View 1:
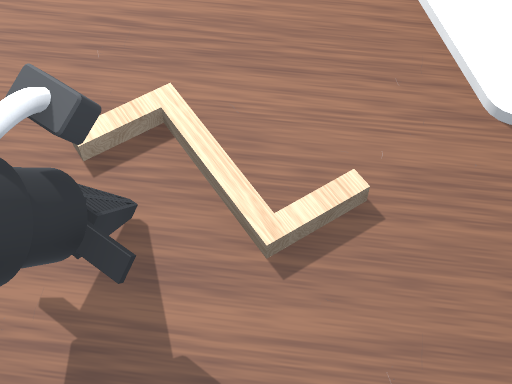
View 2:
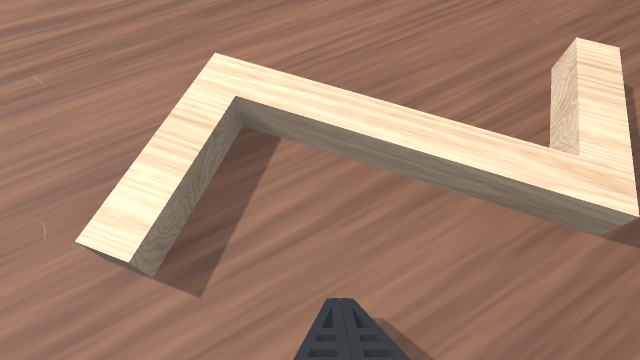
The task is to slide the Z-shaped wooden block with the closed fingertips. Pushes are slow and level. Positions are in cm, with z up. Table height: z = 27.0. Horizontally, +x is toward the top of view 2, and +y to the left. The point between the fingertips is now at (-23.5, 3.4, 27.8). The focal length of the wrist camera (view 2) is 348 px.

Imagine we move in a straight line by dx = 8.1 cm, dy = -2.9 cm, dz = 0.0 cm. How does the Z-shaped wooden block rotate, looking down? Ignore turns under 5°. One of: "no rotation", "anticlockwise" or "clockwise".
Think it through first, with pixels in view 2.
The push goes from (339, 314) to (403, 112).
In view 2, it goes mostly up.
The center of mass is at (396, 139).
The push's line passes through the center of mass.
Pushing up, through the center of mass, slides it with almost no turn.
Answer: no rotation
